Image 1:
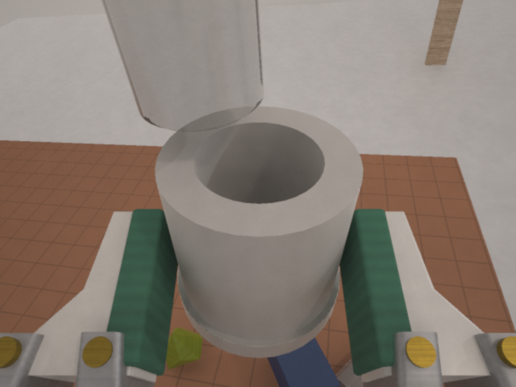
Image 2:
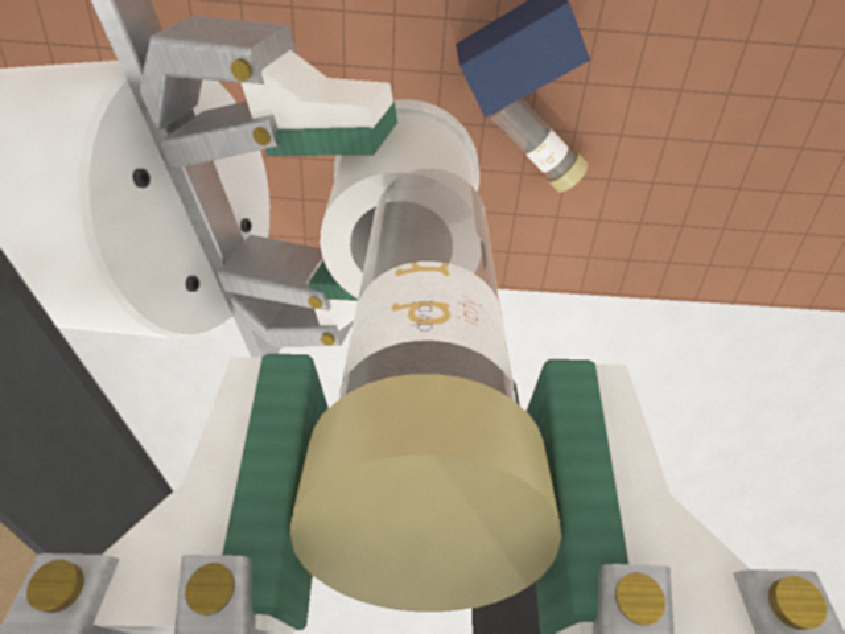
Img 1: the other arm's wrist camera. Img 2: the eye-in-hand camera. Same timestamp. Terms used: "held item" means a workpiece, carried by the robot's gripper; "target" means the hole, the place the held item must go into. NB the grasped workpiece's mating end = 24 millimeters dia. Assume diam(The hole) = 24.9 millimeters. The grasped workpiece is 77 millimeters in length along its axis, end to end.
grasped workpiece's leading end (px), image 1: [202, 100]
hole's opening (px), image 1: [259, 157]
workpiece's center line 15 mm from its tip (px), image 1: [186, 17]
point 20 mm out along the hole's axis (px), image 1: [259, 51]
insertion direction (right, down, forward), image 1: [0.00, 0.73, 0.69]
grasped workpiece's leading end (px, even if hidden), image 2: [430, 220]
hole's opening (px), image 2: [401, 247]
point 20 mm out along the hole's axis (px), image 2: [397, 299]
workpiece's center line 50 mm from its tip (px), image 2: [427, 374]
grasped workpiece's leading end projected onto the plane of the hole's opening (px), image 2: [430, 203]
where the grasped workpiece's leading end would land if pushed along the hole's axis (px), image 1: [206, 133]
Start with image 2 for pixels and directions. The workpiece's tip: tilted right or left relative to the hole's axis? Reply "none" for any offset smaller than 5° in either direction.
none
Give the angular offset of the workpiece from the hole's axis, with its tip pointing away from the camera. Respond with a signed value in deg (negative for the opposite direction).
3.9
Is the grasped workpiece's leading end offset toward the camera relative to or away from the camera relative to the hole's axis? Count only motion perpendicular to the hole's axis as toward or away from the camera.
toward
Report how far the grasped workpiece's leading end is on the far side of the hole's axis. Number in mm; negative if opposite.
-12
